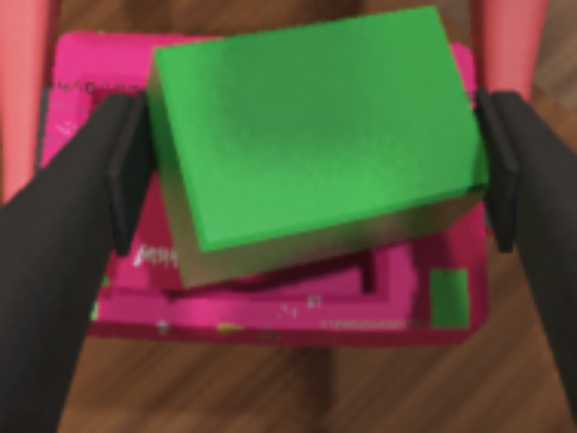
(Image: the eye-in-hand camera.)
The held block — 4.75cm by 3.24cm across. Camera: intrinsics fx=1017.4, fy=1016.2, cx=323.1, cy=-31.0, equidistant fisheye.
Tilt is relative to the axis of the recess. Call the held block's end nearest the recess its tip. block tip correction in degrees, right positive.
10
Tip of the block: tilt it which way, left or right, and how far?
10° to the right
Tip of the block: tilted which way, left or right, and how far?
10° to the left
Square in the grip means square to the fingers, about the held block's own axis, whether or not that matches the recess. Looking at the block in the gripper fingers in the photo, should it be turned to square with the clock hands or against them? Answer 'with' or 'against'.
with
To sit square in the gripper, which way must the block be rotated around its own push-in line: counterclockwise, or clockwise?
It must be rotated clockwise, by 15 degrees.
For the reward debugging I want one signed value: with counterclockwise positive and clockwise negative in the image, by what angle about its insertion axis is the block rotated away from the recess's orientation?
16°
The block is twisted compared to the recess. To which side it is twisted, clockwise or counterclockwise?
Counterclockwise
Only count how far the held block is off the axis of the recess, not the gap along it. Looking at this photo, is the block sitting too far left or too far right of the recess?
It's sitting too far right.
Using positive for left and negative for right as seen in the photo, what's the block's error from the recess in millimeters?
-11.9 mm
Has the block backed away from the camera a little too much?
Yes
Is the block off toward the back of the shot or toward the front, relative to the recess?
Toward the back
